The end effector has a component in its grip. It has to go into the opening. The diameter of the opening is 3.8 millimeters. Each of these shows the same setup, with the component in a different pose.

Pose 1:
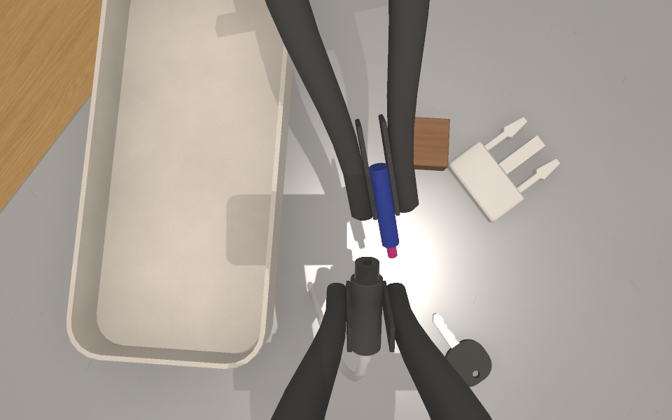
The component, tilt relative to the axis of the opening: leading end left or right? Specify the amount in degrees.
right, 10 degrees

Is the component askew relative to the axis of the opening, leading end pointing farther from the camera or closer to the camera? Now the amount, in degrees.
farther, 7 degrees

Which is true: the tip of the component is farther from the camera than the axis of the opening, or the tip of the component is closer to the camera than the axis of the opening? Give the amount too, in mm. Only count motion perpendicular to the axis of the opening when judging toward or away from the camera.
farther, 3.8 mm
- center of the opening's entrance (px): [367, 262]
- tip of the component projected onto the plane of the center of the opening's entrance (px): [392, 258]
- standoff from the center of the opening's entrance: 1.0 mm

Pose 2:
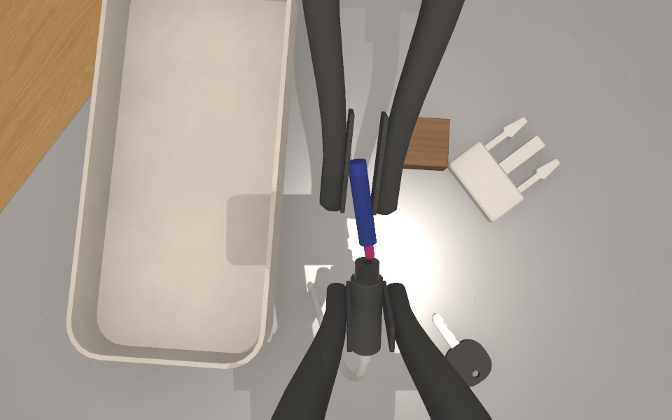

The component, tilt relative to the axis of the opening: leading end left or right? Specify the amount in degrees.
right, 8 degrees

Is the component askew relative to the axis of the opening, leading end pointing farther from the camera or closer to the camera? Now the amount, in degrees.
farther, 1 degree

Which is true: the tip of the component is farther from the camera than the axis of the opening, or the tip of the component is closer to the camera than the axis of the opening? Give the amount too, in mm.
farther, 0.4 mm
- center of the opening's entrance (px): [367, 262]
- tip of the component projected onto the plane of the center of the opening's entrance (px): [369, 261]
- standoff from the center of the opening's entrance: 2.2 mm

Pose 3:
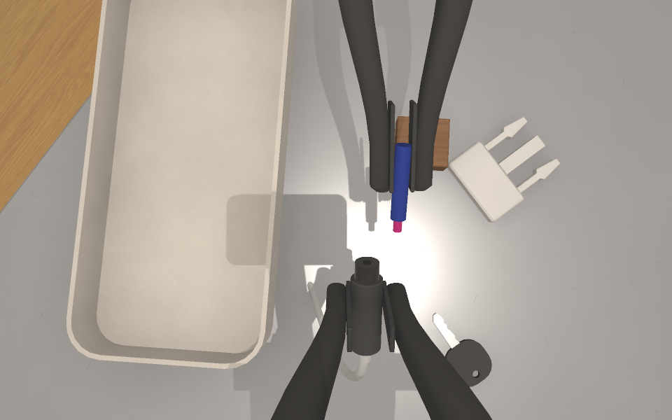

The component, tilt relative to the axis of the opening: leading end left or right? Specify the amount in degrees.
left, 1 degree

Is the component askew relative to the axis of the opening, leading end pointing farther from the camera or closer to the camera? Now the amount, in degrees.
0 degrees

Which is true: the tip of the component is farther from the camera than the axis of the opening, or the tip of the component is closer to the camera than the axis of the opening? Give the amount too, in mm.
farther, 25.3 mm
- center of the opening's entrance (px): [367, 262]
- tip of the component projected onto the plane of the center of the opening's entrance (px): [397, 233]
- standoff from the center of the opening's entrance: 1.2 mm

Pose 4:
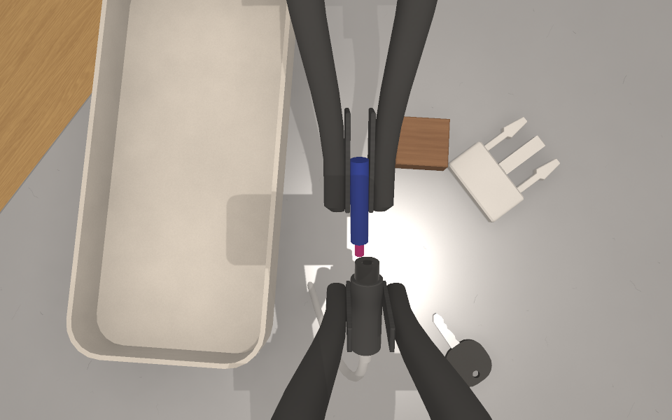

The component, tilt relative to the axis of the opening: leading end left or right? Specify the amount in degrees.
right, 1 degree

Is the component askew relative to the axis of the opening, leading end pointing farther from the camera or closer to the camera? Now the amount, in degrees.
farther, 3 degrees

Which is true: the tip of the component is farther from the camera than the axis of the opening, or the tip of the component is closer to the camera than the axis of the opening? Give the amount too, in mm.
0.0 mm
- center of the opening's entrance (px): [367, 262]
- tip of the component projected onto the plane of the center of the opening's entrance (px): [359, 261]
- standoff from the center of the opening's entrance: 2.9 mm

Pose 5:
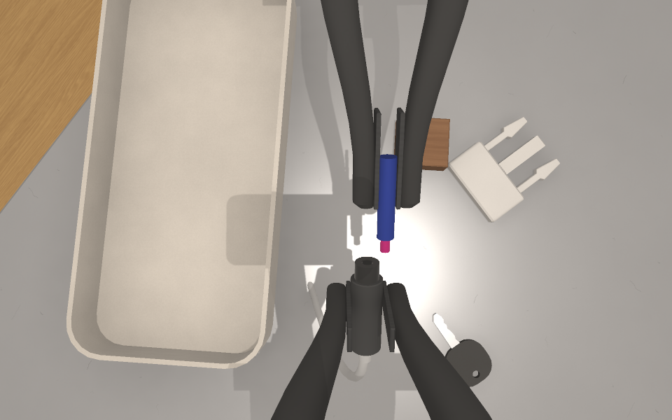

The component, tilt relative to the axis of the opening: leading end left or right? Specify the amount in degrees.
0 degrees

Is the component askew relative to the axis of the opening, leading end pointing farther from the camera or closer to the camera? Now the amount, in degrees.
closer, 1 degree

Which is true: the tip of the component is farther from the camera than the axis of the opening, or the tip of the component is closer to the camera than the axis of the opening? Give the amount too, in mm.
farther, 5.1 mm
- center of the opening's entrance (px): [367, 262]
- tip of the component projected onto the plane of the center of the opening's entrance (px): [384, 256]
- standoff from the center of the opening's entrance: 2.0 mm

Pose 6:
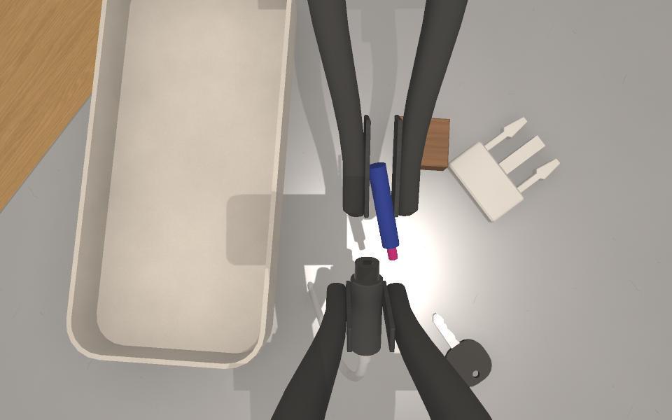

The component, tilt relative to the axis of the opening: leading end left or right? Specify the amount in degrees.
right, 11 degrees

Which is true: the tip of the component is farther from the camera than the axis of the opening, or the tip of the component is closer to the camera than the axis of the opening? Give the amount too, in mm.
farther, 2.8 mm
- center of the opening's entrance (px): [367, 262]
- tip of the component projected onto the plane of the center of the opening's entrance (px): [393, 259]
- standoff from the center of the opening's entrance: 0.5 mm

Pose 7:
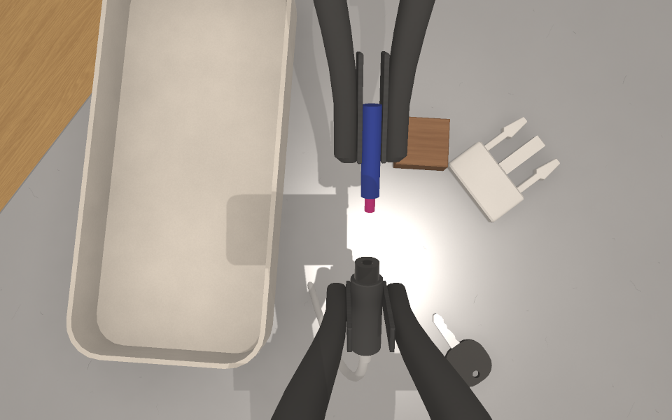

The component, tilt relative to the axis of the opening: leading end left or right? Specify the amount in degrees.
0 degrees

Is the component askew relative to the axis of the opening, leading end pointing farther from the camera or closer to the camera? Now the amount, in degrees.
0 degrees

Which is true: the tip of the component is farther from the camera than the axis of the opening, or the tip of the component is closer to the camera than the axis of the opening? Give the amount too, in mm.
closer, 2.7 mm
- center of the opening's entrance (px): [367, 262]
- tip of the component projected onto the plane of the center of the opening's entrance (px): [368, 265]
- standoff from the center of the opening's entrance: 20.8 mm

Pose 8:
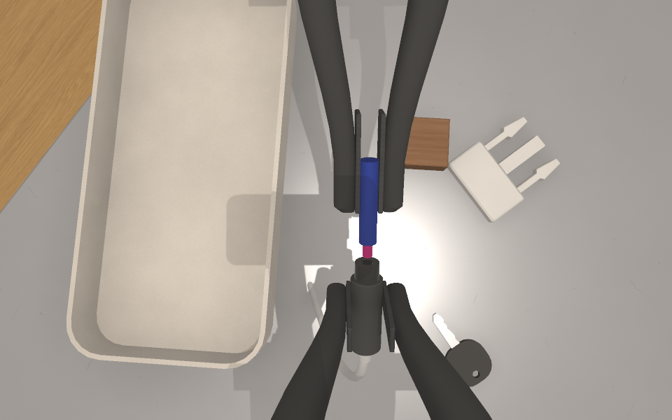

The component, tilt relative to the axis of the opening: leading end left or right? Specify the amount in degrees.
0 degrees

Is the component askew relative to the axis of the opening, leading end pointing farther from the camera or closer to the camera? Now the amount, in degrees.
0 degrees

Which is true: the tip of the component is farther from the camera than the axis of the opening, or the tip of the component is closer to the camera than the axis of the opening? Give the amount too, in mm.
0.0 mm
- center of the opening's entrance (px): [367, 262]
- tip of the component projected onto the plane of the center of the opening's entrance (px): [367, 262]
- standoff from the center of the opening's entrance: 2.4 mm
